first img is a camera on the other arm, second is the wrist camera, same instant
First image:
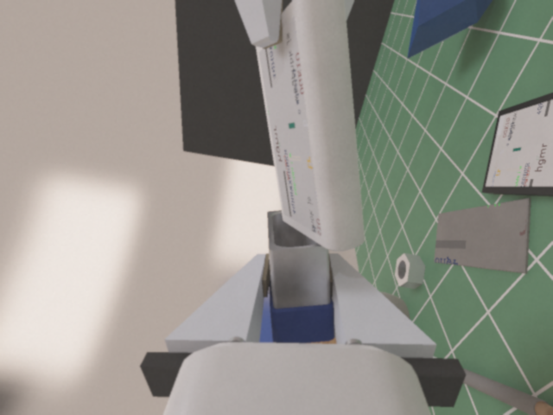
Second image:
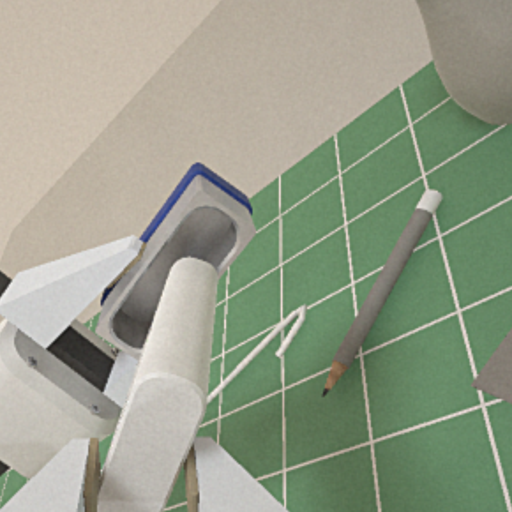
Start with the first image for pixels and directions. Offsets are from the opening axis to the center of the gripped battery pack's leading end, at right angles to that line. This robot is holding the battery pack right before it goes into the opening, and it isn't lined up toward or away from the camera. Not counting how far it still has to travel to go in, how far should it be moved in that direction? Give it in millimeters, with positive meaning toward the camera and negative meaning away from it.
-12 mm
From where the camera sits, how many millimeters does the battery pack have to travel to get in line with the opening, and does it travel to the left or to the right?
13 mm, to the left
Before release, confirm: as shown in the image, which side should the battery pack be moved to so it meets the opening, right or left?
Left
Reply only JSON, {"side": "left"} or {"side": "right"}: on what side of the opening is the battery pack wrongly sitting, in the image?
{"side": "right"}
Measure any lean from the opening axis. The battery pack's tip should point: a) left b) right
a
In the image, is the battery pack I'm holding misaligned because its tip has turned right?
Yes
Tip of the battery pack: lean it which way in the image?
Left
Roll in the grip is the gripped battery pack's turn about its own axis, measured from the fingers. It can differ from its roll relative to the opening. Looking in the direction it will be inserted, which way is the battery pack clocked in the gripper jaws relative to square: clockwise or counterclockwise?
Clockwise
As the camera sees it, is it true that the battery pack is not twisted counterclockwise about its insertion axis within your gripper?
Yes
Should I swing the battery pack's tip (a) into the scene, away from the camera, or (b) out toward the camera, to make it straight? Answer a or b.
b
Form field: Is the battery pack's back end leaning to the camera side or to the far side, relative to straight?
The back end leans 2° to the camera side.
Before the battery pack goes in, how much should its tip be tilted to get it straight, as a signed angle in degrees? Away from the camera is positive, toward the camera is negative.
-2°
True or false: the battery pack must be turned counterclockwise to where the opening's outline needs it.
False
